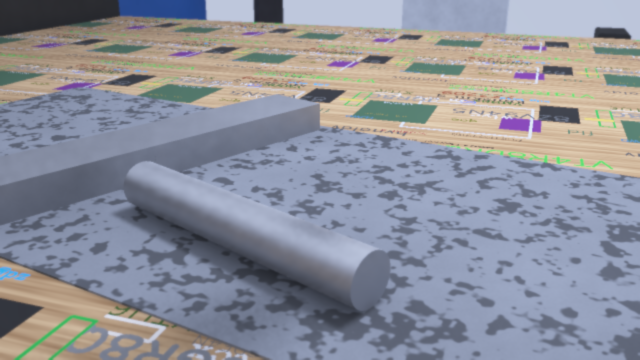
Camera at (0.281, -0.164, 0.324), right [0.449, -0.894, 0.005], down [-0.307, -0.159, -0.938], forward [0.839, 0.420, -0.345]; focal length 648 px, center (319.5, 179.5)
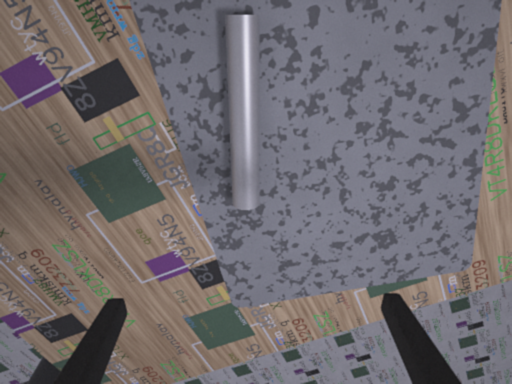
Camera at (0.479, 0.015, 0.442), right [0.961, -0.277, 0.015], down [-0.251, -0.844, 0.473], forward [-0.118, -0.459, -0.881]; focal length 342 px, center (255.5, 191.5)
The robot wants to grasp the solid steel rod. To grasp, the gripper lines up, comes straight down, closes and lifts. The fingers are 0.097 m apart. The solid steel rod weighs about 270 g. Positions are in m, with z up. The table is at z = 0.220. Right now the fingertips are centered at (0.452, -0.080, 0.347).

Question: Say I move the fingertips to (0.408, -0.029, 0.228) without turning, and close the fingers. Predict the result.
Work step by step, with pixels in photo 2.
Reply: Open fingertips: (86, 120) and (239, 118)
Their height above the table: 0.008 m
Way in: a finger hits the solid steel rod at (244, 116).
Answer: A finger hits the solid steel rod on the way in.

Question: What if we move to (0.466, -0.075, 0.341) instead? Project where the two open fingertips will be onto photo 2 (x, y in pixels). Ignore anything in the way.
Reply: (158, 275) and (410, 271)

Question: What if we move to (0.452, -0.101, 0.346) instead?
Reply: (151, 339) and (386, 334)

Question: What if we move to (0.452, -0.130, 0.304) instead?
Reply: (191, 308) and (365, 305)

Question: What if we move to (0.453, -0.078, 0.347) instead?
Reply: (125, 303) and (382, 298)

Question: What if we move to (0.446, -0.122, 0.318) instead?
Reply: (170, 321) and (359, 317)

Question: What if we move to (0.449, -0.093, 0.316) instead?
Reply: (153, 275) and (355, 271)

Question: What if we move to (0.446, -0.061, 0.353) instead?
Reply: (77, 285) and (362, 280)
